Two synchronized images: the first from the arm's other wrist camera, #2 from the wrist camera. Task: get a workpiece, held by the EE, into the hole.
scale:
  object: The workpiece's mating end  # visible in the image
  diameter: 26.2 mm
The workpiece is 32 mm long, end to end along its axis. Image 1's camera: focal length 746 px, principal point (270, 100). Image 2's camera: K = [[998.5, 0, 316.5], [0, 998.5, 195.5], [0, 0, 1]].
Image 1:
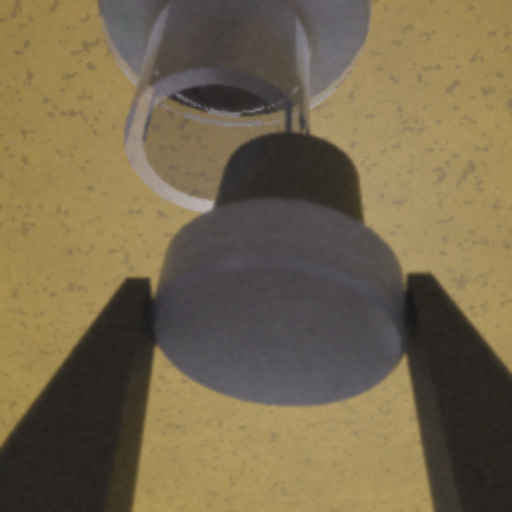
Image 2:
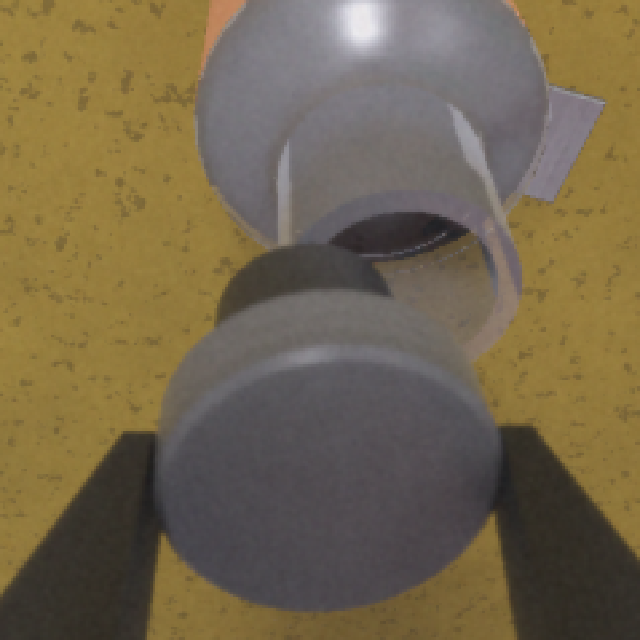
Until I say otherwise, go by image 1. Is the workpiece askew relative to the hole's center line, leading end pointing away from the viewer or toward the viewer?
toward
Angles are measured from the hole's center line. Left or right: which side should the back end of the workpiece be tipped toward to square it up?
Right
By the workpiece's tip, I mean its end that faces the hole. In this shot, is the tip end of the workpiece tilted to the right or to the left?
It's tilted to the right.
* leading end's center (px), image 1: (291, 182)
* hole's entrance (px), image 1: (217, 146)
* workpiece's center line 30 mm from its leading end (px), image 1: (277, 334)
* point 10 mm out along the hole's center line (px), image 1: (212, 183)
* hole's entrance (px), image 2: (401, 293)
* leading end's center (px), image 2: (305, 320)
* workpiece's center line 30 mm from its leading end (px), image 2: (331, 484)
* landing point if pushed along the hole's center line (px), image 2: (304, 285)
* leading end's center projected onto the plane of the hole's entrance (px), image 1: (291, 154)
